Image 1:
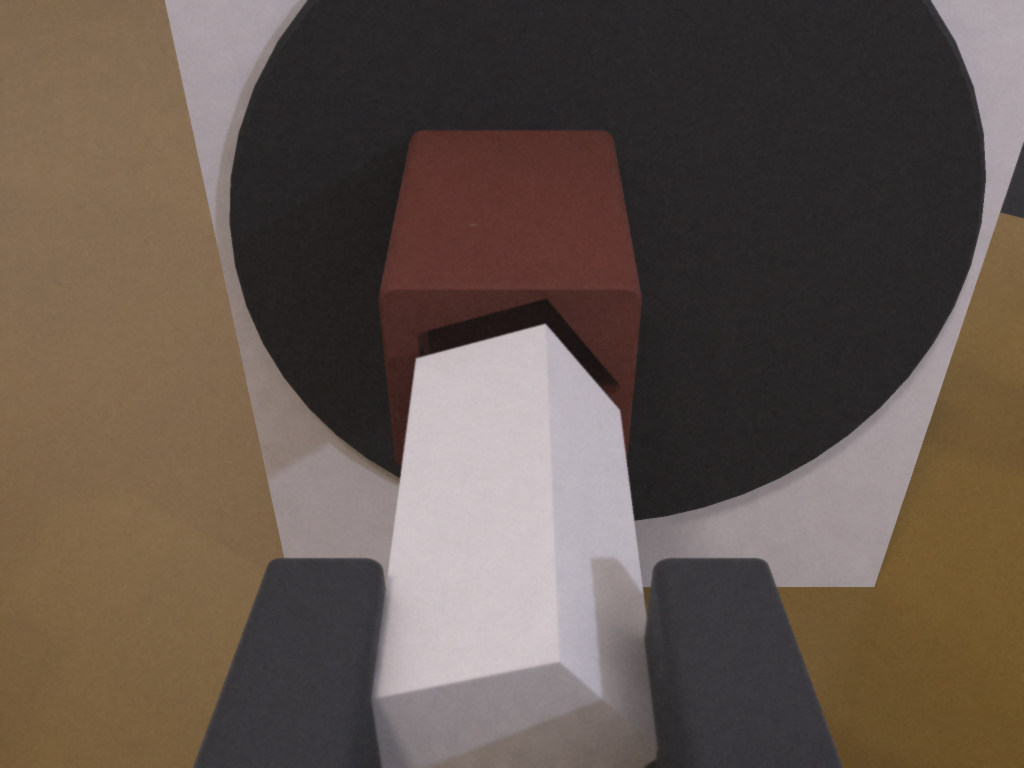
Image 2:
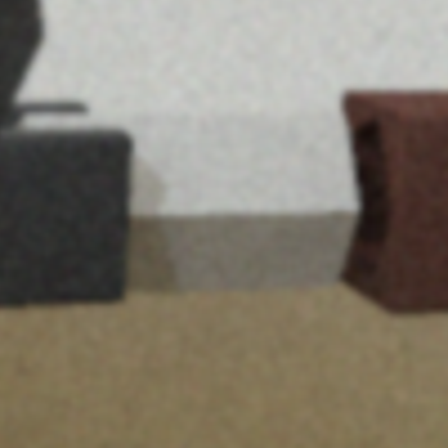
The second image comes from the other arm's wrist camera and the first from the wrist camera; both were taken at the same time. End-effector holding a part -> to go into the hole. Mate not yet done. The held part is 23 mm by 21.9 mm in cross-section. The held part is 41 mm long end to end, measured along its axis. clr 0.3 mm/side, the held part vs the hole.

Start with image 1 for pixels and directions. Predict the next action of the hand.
It's lined up and straight, so push it straight in.
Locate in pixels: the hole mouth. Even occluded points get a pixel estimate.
(510, 386)
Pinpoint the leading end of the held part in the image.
(509, 410)
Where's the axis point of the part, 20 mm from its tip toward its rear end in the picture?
(508, 546)
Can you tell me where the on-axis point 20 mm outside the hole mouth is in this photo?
(509, 513)
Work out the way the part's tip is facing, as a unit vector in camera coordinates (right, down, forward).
[0.00, -0.62, 0.78]
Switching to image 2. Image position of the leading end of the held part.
(332, 196)
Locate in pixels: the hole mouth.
(365, 198)
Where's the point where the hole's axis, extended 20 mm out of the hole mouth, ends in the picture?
(219, 200)
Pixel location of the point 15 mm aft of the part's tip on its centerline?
(222, 198)
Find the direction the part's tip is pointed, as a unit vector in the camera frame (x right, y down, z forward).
[0.92, 0.05, 0.40]
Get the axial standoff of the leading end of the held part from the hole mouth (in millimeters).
5 mm
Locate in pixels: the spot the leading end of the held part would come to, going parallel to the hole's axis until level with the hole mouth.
(365, 196)
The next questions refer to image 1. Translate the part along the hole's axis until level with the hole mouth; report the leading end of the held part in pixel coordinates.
(509, 384)
